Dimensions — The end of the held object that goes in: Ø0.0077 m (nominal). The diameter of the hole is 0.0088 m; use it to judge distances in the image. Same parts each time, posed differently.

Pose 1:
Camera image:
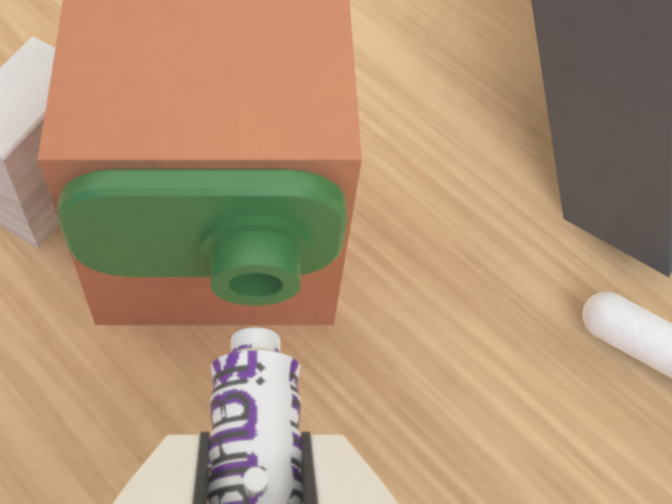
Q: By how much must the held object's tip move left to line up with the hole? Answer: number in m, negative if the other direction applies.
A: 0.0000

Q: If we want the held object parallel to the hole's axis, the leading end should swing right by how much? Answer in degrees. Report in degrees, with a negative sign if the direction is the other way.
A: 0
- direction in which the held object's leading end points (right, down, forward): [0.00, -0.84, 0.55]

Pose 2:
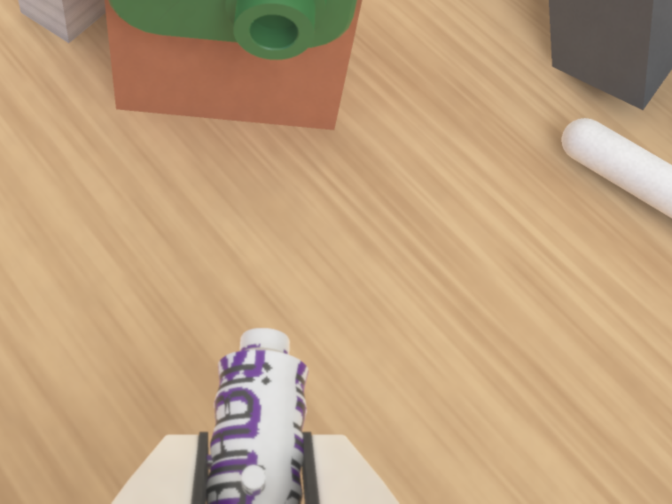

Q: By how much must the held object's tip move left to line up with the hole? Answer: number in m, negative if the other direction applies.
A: 0.0027

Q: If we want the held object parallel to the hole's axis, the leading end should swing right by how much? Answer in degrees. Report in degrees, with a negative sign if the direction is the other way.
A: 0
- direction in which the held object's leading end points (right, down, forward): [0.07, -0.82, 0.56]

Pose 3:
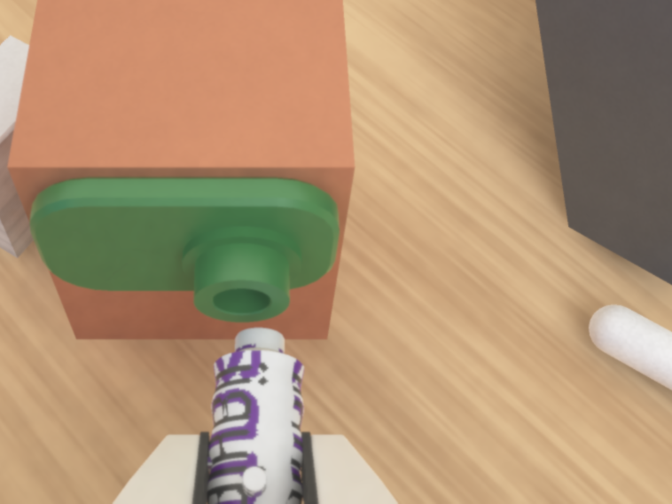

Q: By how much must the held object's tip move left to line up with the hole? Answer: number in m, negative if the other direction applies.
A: 0.0029

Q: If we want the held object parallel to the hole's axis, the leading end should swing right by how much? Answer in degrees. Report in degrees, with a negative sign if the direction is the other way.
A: -2
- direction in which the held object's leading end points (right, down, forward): [0.03, -0.83, 0.55]

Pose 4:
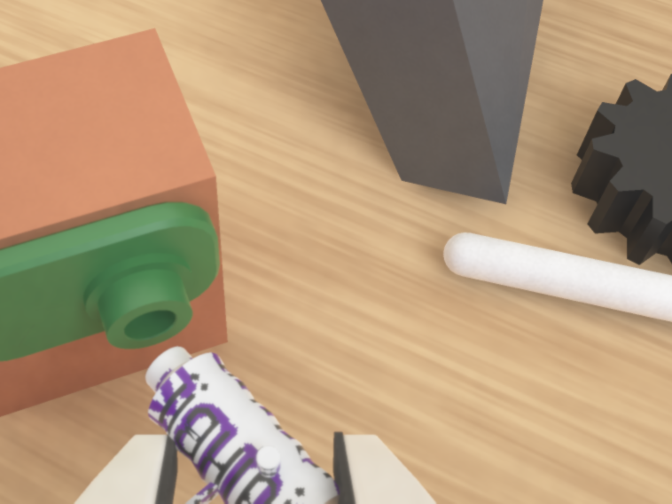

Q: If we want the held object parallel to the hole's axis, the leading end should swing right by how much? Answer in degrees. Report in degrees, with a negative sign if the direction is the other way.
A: 21
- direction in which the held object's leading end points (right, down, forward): [-0.66, -0.59, 0.47]

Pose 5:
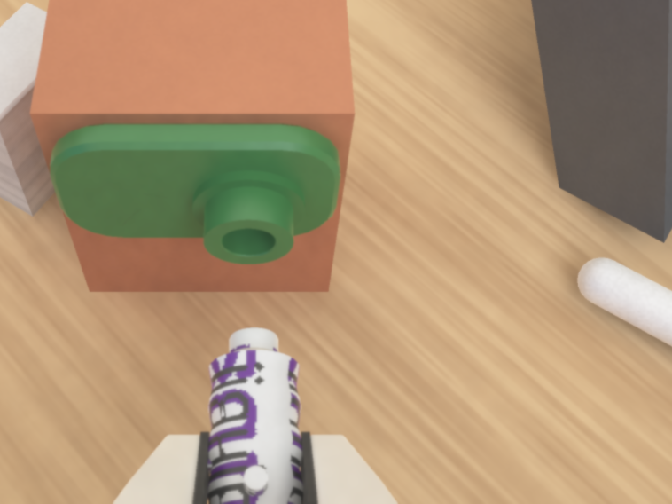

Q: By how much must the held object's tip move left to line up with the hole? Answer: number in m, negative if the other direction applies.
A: 0.0009

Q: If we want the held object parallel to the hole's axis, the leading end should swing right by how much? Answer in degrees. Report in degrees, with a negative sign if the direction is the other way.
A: 1
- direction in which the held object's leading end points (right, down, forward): [-0.01, -0.83, 0.56]

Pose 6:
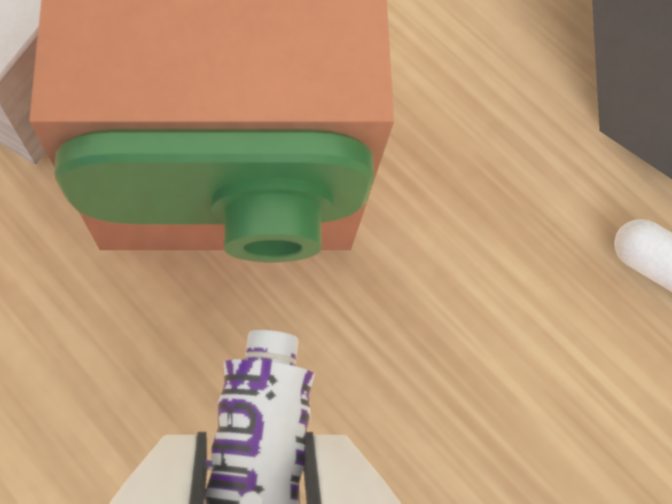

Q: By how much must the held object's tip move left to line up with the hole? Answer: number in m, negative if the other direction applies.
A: 0.0000

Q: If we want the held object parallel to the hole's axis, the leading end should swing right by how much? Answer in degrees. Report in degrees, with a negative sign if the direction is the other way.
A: -8
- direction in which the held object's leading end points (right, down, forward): [0.13, -0.93, 0.33]
